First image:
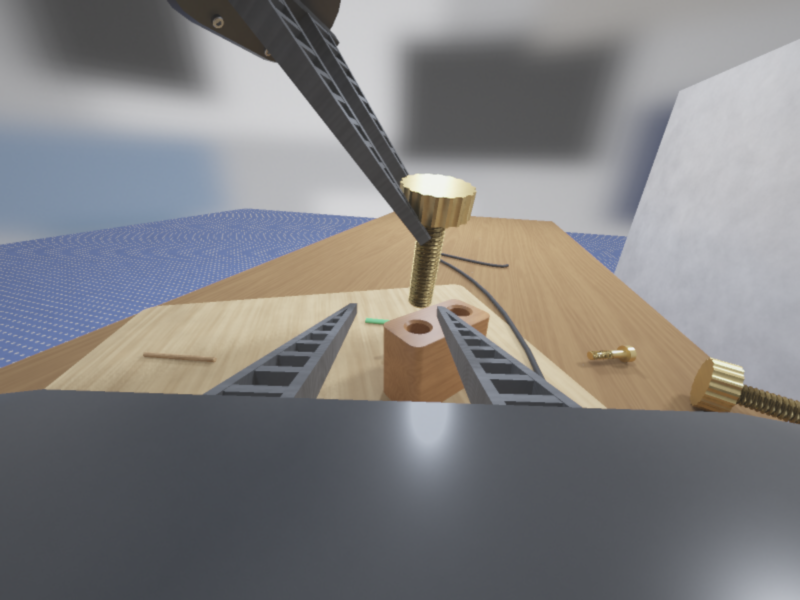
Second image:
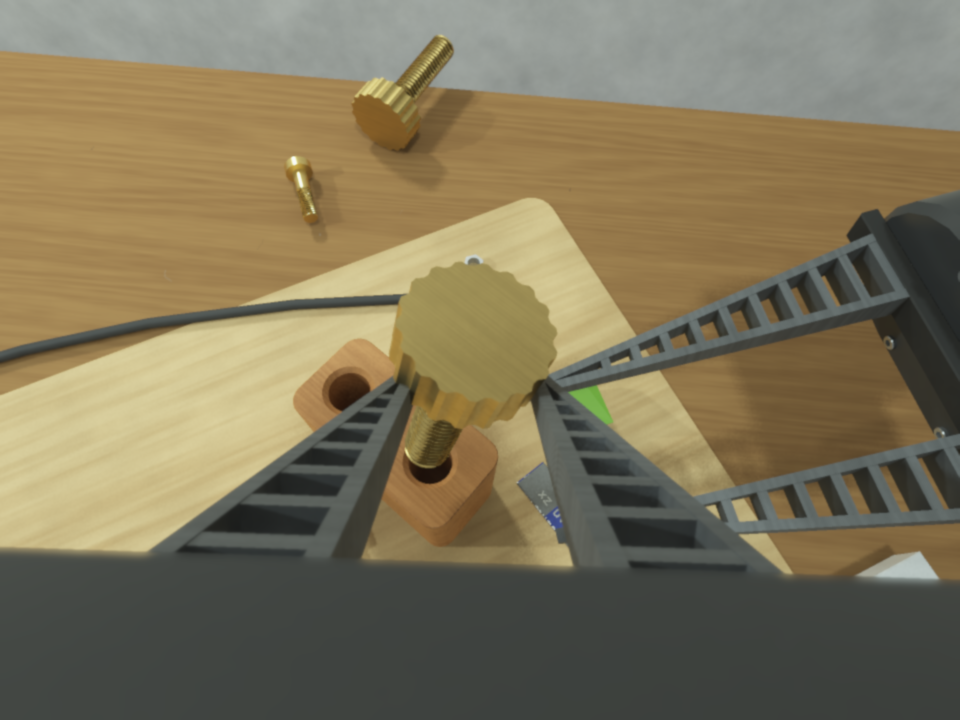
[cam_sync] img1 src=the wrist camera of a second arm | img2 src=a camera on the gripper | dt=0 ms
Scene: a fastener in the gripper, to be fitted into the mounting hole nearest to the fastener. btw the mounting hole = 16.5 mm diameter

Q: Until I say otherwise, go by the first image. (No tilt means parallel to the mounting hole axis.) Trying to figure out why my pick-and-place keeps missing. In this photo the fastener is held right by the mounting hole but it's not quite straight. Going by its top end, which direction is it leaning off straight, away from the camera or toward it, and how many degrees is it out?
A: Toward the camera, 13°
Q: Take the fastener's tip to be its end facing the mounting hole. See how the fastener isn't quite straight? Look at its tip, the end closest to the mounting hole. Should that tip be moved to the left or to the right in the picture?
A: Right
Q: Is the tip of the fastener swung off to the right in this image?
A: No.
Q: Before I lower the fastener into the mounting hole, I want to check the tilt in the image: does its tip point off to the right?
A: No
